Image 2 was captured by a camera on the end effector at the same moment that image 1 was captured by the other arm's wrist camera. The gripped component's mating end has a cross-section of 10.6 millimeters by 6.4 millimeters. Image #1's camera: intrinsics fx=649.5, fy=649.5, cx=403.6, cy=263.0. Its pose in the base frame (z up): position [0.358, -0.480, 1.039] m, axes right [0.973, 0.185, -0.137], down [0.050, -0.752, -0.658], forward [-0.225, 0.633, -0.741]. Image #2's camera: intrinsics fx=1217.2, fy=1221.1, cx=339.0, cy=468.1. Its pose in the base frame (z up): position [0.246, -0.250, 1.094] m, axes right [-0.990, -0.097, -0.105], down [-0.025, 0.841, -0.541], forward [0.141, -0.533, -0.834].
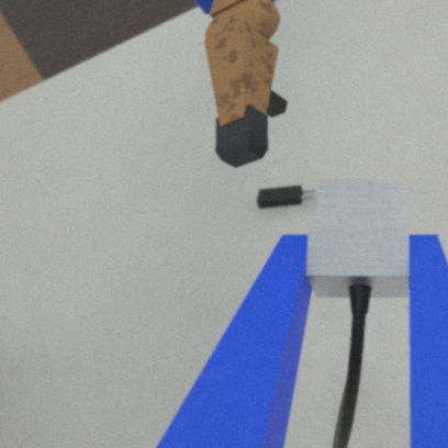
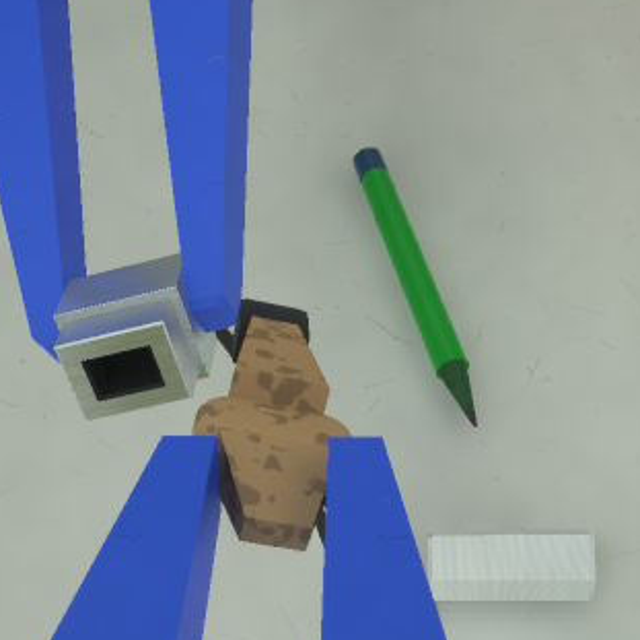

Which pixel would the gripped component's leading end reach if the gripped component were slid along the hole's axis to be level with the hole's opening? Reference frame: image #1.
(240, 180)
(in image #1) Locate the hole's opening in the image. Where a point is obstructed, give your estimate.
(362, 192)
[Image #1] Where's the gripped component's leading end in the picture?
(241, 159)
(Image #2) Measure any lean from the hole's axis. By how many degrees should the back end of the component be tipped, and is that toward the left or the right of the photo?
4°, toward the left.
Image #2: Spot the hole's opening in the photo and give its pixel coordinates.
(123, 373)
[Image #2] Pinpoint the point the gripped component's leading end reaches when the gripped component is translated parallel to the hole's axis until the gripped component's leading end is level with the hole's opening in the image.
(272, 302)
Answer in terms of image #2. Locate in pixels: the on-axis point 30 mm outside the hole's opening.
(91, 473)
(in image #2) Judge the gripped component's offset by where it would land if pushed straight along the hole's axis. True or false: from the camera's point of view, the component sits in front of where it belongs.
True
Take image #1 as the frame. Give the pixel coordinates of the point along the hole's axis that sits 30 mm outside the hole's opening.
(364, 85)
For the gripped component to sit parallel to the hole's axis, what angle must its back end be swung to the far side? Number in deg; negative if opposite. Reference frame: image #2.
2
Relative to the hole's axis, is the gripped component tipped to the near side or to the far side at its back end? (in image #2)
Near side
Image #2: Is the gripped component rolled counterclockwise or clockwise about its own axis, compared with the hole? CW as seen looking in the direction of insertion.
Clockwise
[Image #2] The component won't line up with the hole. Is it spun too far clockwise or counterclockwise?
It's spun 29° too far clockwise.
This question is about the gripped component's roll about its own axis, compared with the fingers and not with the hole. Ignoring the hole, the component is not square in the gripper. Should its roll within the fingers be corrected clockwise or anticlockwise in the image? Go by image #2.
Anticlockwise
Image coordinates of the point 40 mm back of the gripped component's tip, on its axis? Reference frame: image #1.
(242, 18)
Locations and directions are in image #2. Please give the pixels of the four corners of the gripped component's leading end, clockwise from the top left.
(247, 298), (299, 308), (292, 336), (241, 326)
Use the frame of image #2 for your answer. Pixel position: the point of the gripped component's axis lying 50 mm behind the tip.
(274, 493)
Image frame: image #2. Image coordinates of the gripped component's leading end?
(270, 317)
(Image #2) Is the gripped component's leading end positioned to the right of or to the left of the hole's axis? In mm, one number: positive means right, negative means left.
21.0
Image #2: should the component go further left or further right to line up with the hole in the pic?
further left
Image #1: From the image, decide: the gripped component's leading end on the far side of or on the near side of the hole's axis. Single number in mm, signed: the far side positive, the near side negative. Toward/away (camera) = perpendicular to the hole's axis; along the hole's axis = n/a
-1.6
